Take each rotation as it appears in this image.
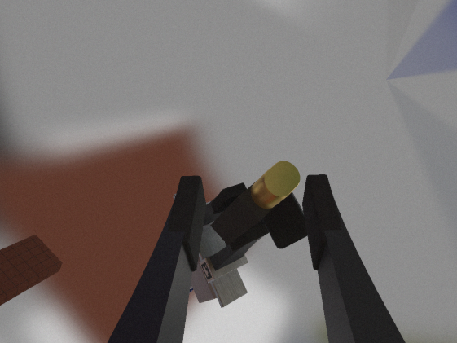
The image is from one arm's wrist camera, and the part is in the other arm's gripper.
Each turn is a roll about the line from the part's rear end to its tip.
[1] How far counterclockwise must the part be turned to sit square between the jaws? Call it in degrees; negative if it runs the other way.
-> -18
